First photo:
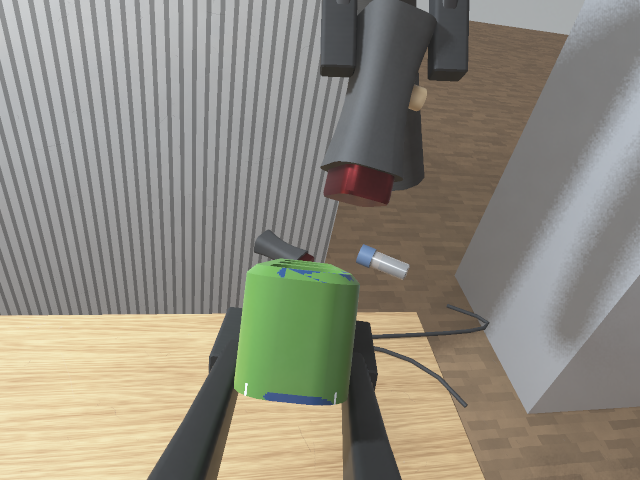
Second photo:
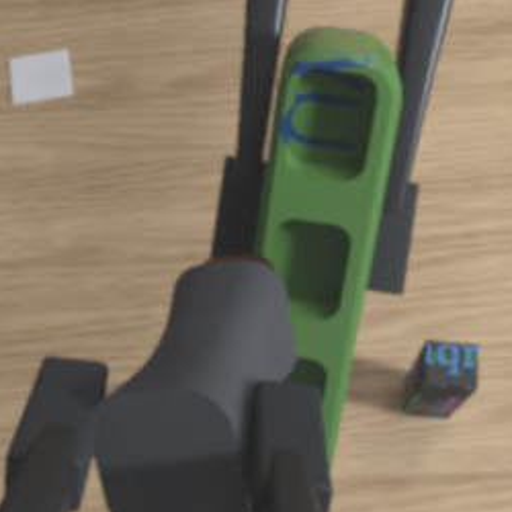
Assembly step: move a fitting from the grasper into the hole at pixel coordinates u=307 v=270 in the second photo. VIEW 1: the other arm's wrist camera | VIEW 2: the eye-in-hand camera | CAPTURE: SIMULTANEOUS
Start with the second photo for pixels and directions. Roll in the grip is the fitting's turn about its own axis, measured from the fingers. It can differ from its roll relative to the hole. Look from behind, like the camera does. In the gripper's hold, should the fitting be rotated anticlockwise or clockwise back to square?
It should be rotated clockwise by 17.2 degrees.
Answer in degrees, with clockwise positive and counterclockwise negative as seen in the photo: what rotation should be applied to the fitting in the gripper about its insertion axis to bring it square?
+17.2°
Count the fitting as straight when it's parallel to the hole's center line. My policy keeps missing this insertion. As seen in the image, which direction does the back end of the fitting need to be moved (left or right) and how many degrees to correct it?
Right, 6.2 degrees
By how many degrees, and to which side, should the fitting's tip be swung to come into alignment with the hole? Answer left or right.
6.2 degrees, left
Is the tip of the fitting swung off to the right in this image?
Yes.
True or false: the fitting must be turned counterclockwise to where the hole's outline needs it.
False
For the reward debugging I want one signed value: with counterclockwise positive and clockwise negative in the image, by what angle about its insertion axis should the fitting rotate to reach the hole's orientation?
-17.2°
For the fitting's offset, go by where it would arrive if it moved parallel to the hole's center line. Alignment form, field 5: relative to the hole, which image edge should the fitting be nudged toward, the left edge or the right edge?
Right edge
